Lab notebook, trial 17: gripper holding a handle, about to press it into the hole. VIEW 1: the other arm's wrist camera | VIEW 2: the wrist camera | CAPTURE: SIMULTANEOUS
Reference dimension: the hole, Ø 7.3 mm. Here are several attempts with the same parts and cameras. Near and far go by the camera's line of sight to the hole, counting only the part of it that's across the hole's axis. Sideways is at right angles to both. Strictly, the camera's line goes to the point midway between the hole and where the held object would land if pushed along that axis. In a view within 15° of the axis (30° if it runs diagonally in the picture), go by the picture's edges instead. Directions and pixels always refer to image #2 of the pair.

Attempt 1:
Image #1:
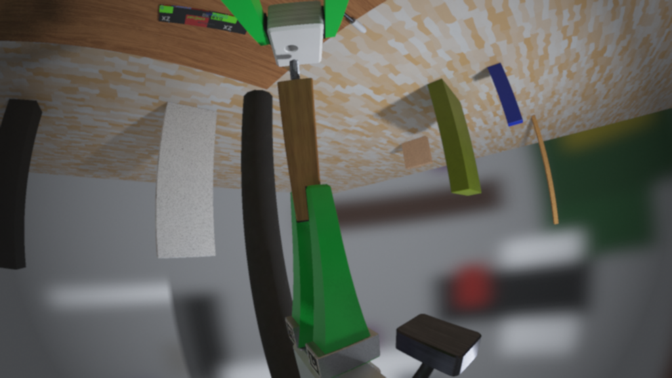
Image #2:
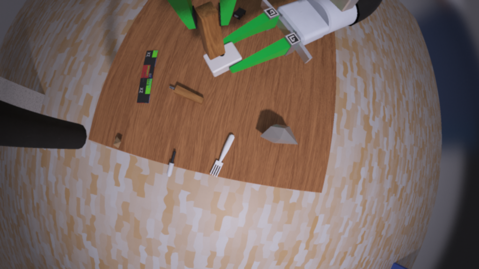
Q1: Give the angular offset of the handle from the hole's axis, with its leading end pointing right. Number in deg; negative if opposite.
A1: -1
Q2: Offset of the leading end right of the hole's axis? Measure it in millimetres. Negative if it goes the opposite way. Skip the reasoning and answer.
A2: -8
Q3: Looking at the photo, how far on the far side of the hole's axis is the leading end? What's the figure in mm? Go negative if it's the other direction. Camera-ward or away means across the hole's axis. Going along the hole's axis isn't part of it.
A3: -4
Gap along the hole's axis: 4 mm

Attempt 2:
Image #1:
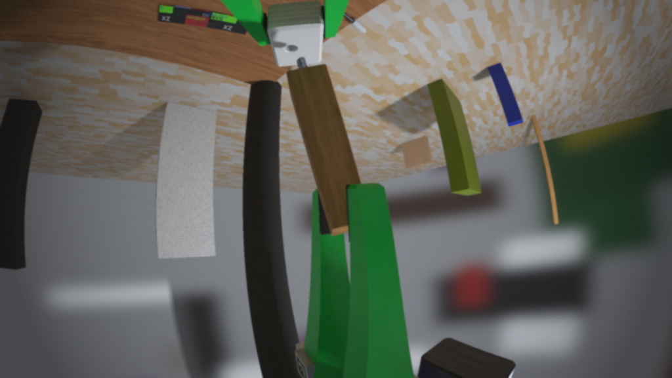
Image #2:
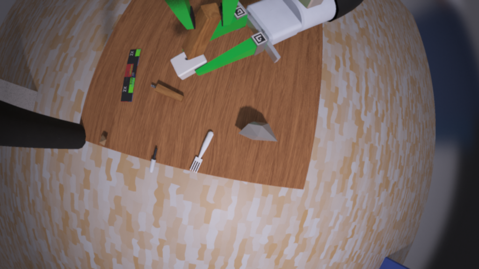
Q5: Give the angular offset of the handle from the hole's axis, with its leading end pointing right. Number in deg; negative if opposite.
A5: -20
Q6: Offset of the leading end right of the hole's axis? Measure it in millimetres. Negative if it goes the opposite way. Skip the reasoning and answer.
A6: 3
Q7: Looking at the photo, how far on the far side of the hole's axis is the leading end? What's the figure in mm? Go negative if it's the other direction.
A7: -6
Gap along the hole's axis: 11 mm

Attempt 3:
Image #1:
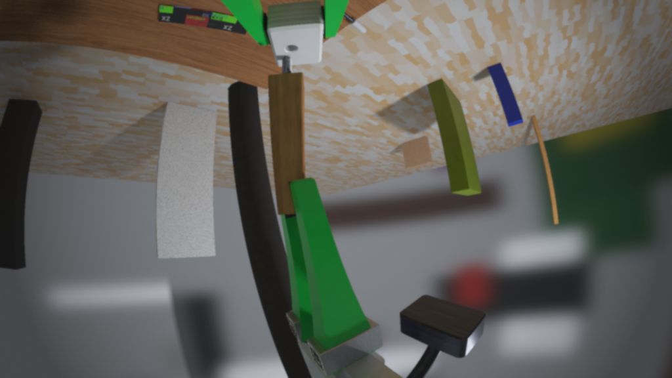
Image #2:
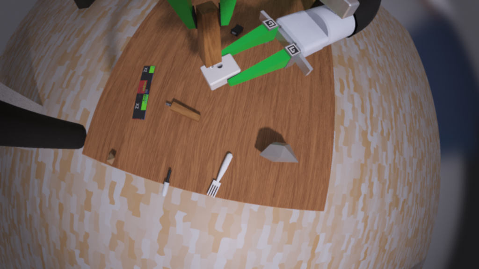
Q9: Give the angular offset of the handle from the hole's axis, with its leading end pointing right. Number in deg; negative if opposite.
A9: -3
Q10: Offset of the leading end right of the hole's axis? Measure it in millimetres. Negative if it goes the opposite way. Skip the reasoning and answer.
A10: -10
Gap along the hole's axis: 0 mm

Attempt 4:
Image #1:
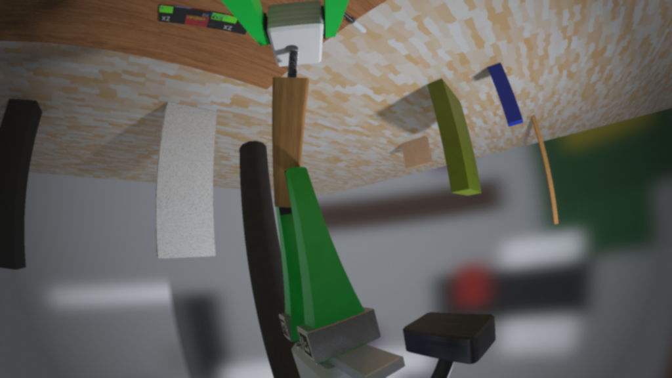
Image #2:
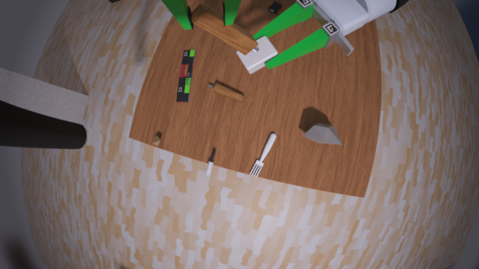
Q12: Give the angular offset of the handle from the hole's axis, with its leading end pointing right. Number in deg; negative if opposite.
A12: 20
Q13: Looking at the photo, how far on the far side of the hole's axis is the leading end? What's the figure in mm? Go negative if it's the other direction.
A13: -2
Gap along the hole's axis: 1 mm
